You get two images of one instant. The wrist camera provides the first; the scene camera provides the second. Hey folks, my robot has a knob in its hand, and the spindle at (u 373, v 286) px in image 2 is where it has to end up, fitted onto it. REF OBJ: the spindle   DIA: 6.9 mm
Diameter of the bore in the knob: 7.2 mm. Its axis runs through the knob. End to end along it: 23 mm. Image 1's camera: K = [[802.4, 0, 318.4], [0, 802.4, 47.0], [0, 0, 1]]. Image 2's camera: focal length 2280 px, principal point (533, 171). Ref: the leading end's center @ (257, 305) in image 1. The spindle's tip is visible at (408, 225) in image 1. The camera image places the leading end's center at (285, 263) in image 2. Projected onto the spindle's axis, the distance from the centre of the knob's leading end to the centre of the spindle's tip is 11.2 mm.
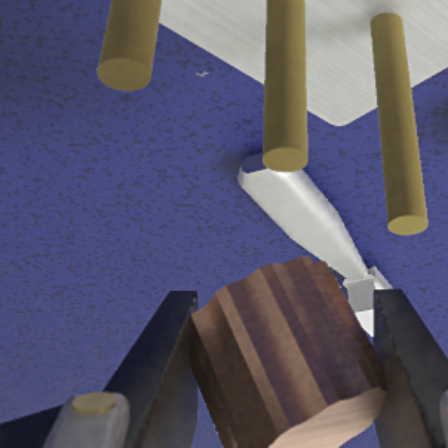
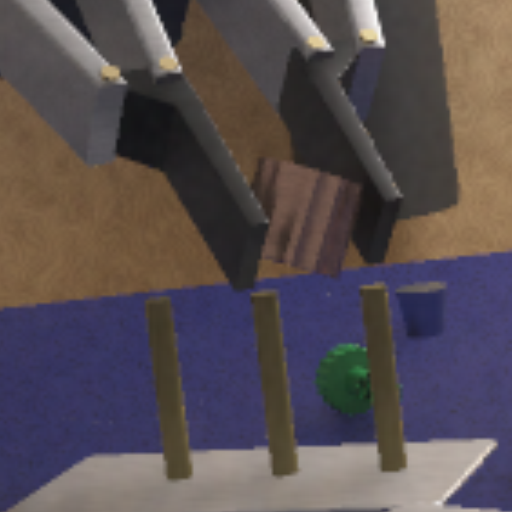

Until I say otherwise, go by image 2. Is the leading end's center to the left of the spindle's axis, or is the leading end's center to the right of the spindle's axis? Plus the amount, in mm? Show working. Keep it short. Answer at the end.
Leading end at (285, 263), spindle at (373, 286)
Gap along the axis ≈ 11.2 mm
Pushed straight on, it lands at (291, 308)
Its miss has a component of 84.0 px to the left
Scale that way ≈ 4.06 px/mm
Offset = 84.0 / 4.06 = 20.7 mm
Answer: Left, 20.7 mm
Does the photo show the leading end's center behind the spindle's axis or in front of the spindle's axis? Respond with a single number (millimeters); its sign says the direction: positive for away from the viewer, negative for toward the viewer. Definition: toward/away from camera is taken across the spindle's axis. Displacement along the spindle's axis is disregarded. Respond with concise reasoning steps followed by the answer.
Image 2: leading end at (285, 263), spindle at (373, 286)
Image 1: leading end at (257, 305), spindle at (408, 225)
Let g be the gap along the axis, d the offset away from image 2's camera, and s the offset to the right in image 2
s ≈ -20.7 mm
In image 2 it looks 8.1 mm out along the axis: 0.98 g + 0.18 d = 8.1
In image 1 it looks -26.2 mm across the axis (right is positive): 0.56 d + 0.83 s = -26.2
Solving: g = 11.2 mm, d = -16.1 mm
Answer: -16.1
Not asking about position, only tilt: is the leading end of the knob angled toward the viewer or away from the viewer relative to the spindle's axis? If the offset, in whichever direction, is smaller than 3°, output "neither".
Toward
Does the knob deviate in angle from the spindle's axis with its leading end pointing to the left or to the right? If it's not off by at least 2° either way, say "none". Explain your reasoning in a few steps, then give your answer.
Leading end at (285, 263)
20 mm back along its center line: (309, 183)
If it were straight, that would be at (275, 181)
The difference has a component of 32.9 px to the right
At about 4.15 px/mm, that's 32.9 / 4.15 = 7.9 mm
Its tail end leans asin(7.9 / 20) = 23° that way, so its leading end points to the left
Answer: Left
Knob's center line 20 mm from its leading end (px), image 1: (311, 419)
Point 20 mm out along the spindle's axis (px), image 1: (420, 342)
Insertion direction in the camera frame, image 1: [-0.02, -0.76, 0.65]
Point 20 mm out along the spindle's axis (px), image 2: (364, 208)
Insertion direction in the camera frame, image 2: [0.10, 0.99, 0.14]
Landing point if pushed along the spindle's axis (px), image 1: (258, 243)
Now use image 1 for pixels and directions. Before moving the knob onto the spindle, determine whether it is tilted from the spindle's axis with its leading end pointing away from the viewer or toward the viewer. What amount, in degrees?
Toward, 2°
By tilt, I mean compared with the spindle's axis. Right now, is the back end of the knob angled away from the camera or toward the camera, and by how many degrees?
Away from the camera, 2 degrees
